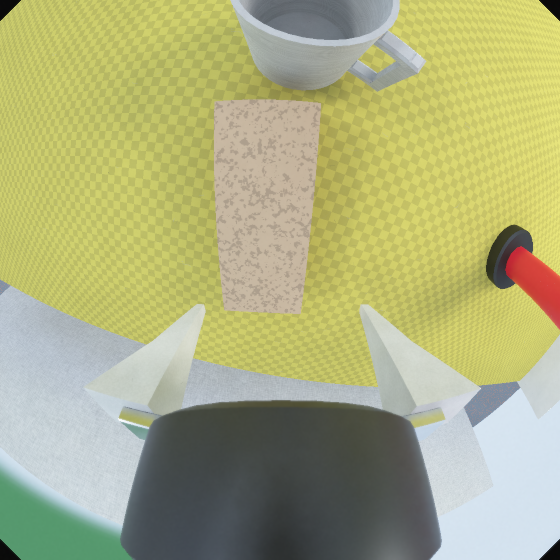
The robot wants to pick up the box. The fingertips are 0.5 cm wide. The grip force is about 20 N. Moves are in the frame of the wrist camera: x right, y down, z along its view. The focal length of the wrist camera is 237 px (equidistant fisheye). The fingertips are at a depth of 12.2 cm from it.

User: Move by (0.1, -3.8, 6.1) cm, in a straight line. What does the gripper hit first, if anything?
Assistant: The box
